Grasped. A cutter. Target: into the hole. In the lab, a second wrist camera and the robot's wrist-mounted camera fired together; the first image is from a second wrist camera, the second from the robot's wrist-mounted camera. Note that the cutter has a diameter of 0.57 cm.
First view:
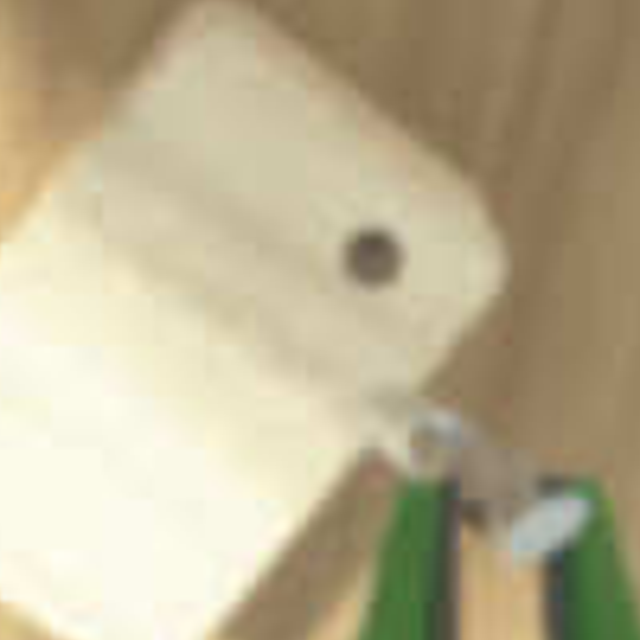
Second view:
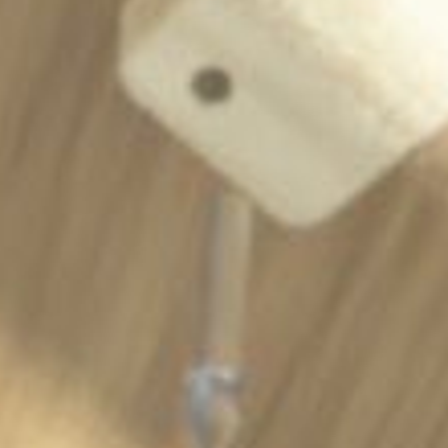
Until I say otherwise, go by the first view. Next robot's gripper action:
Tilt the cutter's back end 7 deg left and 12 deg away from the camera, pivoting on its leading end. Shift the cutter 0.0037 m towards the camera. Then guide it straight in.
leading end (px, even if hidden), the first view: [393, 416]
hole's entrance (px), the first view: [372, 259]
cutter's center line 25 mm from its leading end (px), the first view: [438, 449]
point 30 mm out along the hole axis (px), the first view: [385, 340]
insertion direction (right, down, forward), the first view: [-0.11, -0.34, 0.93]
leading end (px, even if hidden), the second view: [228, 205]
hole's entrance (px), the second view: [211, 86]
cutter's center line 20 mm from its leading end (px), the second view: [218, 328]
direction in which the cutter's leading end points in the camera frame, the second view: [0.22, -0.62, 0.75]
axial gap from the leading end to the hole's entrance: 0.0411 m
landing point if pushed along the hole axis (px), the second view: [213, 64]
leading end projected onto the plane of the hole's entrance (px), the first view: [374, 292]
